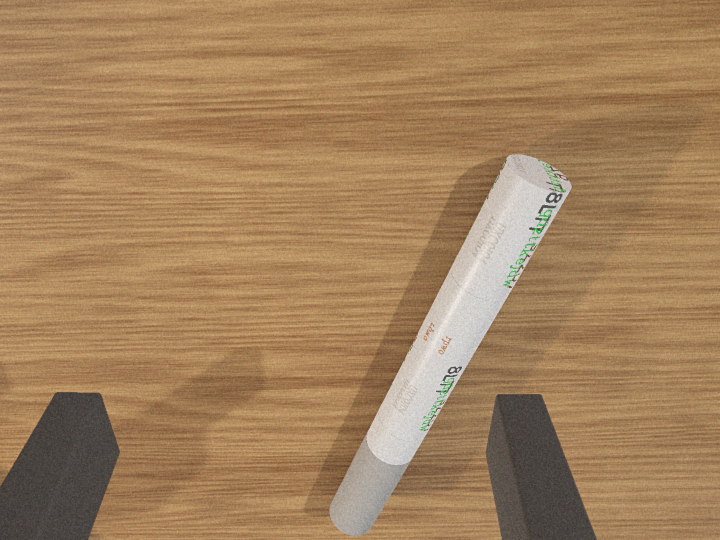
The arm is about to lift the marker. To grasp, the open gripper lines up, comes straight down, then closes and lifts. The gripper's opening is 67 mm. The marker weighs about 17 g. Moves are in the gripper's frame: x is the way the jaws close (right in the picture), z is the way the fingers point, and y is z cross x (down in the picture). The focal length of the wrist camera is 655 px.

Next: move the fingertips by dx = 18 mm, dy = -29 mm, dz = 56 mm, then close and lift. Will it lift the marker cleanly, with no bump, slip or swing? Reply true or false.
false

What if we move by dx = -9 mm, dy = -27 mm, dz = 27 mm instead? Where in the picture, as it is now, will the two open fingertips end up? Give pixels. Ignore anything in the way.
(76, 210) and (437, 212)
